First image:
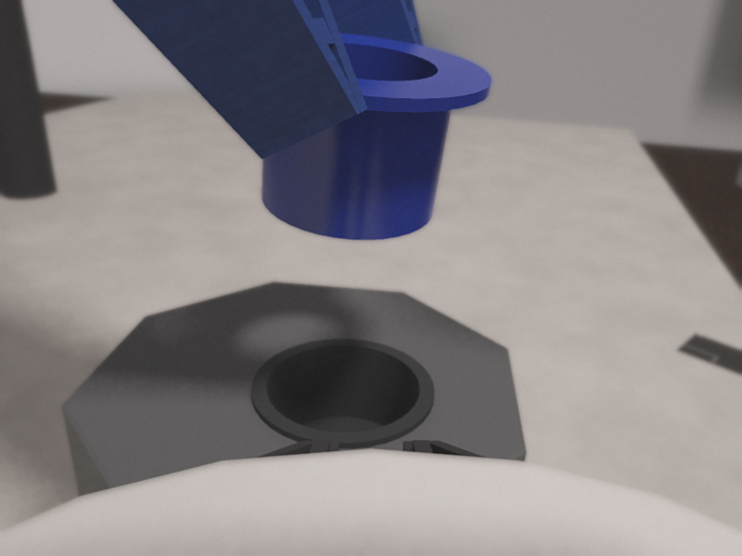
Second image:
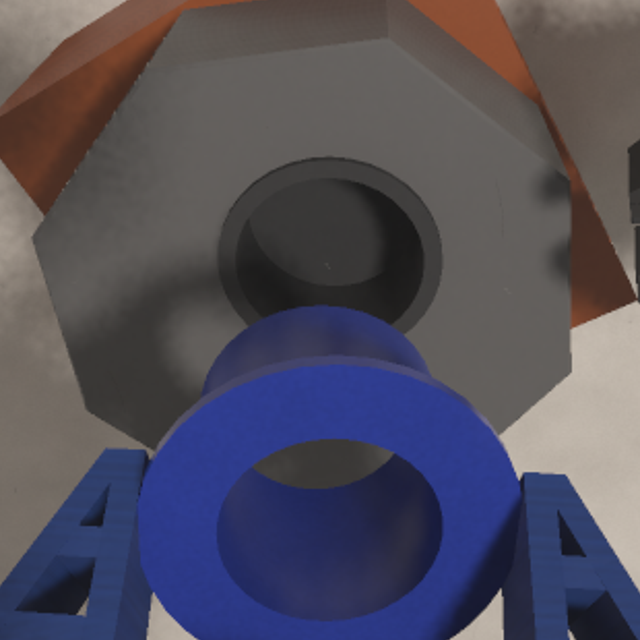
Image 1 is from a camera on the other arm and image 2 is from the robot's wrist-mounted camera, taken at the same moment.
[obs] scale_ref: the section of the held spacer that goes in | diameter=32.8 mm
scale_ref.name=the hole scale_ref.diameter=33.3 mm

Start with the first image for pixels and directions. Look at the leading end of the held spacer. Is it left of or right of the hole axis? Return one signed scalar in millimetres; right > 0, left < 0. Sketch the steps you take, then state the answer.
Leading end at (348, 199), hole at (343, 384)
Gap along the axis ≈ 41.8 mm
Pushed straight in, it lands at (343, 383)
Its miss has a component of 0.0 px right
Scale that way ≈ 4.59 px/mm
Offset = 0.0 / 4.59 = 0.0 mm
Answer: 0.0
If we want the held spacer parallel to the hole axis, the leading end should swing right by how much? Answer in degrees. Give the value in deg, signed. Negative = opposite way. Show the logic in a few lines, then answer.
Leading end at (348, 199)
20 mm back along its center line: (358, 94)
If it were straight, that would be at (350, 91)
The difference has a component of 7.9 px right
At about 5.69 px/mm, that's 7.9 / 5.69 = 1.4 mm
Its back end leans asin(1.4 / 20) = 4° that way, so its leading end points left
Answer: +4
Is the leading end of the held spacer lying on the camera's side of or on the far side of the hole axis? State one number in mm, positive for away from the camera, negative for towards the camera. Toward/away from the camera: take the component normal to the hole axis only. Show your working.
The first image: leading end at (348, 199), hole at (343, 384)
The second image: leading end at (318, 412), hole at (329, 265)
Let g be the gap along the axis, d the offset away from the first image's camera, and s the offset to the right in the first image
s ≈ 0.0 mm
In the first image it looks 34.7 mm out along the axis: 0.83 g + 0.56 d = 34.7
In the second image it looks 0.0 mm across the axis (right is positive): -0.95 d - 0.32 s = 0.0
Solving: g = 41.8 mm, d = 0.0 mm
Answer: 0.0
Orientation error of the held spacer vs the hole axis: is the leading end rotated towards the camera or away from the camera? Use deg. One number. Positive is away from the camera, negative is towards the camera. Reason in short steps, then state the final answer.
Leading end at (348, 199)
20 mm back along its center line: (358, 94)
If it were straight, that would be at (350, 91)
The difference has a component of 2.0 px towards the camera
At about 0.83 px/mm, that's 2.0 / 0.83 = 2.4 mm
Its back end leans asin(2.4 / 20) = 7° that way, so its leading end points away from the camera
Answer: +7
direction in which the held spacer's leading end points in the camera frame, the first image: [-0.11, 0.85, 0.51]
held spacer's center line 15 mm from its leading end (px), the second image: (324, 477)
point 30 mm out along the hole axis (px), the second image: (322, 363)
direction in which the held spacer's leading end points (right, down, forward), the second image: [-0.03, -0.42, 0.91]
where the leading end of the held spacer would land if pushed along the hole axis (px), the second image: (329, 265)
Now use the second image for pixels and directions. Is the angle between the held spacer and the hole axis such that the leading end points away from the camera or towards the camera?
away
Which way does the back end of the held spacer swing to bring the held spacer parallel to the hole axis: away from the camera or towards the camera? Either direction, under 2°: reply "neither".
away
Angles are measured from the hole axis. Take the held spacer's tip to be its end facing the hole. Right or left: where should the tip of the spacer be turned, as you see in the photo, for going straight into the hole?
right
